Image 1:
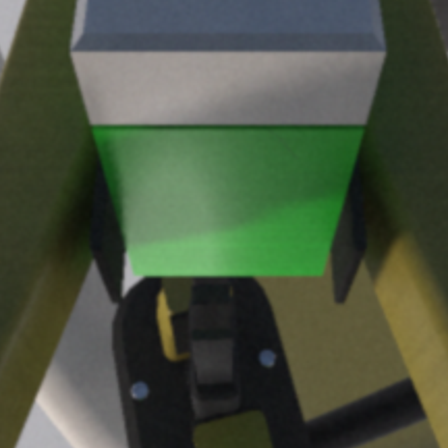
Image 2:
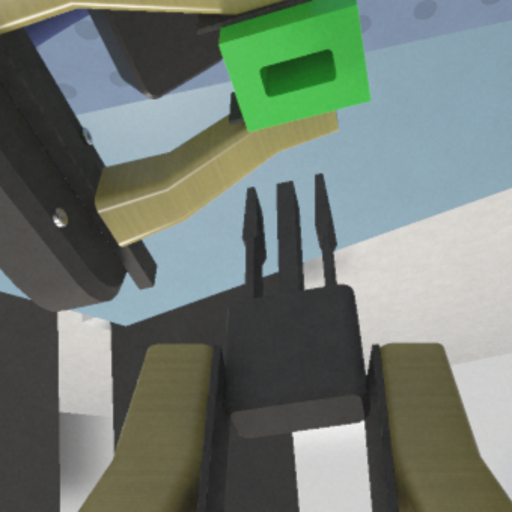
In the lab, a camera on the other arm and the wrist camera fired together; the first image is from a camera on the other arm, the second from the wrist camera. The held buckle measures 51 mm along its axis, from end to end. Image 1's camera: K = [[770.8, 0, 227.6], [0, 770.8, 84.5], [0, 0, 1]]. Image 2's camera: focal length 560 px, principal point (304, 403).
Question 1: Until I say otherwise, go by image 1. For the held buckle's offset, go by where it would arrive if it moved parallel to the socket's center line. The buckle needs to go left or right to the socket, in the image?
Right
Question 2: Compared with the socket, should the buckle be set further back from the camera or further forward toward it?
Further back
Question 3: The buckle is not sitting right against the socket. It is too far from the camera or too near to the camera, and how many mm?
Too near to the camera, by 3 mm.
